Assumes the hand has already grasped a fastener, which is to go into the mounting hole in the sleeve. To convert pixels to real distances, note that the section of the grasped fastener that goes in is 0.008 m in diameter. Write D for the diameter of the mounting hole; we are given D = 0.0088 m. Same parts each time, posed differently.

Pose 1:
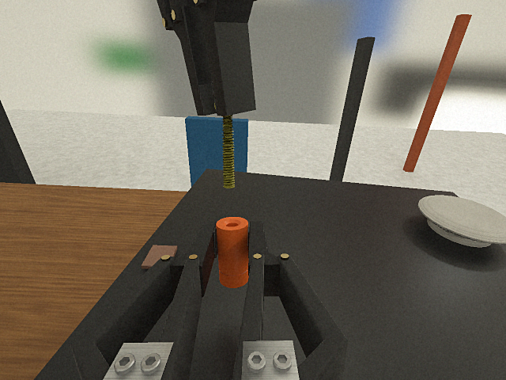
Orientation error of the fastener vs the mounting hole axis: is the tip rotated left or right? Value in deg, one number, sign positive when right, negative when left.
-1
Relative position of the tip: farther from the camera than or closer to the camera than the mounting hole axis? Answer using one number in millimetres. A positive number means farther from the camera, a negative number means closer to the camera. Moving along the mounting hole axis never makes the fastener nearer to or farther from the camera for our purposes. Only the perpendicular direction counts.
-2.9
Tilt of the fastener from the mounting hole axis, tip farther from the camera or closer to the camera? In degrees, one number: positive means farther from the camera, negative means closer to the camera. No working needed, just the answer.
-2

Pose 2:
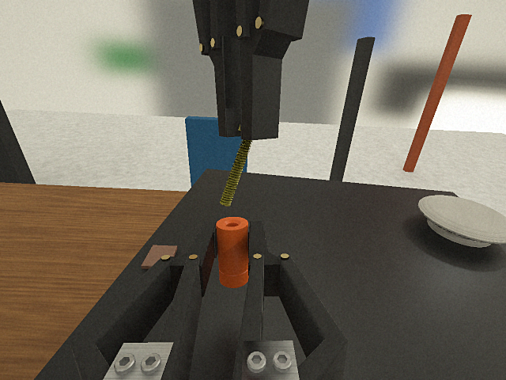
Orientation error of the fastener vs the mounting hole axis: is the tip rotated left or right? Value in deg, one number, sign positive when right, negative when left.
-21
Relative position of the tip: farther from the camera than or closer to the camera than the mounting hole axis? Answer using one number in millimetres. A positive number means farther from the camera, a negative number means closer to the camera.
-2.9
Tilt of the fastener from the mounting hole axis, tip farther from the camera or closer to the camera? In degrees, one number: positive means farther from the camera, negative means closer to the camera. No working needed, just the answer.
-1

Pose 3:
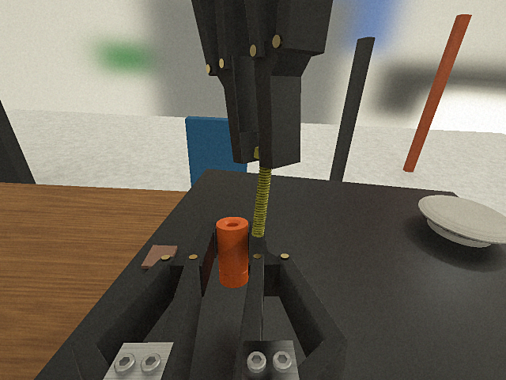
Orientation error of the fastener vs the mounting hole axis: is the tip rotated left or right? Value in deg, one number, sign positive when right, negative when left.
-6
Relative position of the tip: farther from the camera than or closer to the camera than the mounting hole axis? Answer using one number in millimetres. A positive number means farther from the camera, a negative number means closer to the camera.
-20.6
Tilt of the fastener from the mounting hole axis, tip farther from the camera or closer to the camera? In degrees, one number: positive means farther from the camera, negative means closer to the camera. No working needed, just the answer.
1

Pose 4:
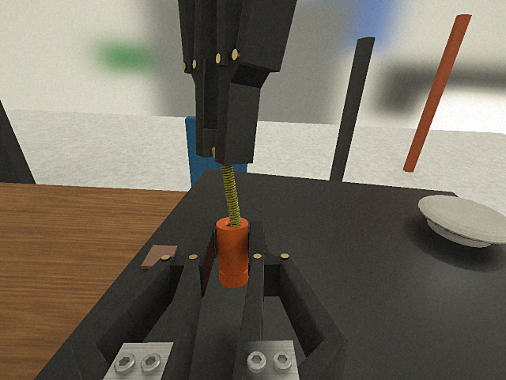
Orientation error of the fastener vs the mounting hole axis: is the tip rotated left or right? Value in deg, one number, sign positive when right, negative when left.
7
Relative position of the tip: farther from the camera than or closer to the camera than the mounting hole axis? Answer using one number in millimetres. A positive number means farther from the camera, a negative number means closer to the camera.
-4.7
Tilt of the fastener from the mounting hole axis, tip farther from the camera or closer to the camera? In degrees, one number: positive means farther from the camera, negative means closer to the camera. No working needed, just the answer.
1
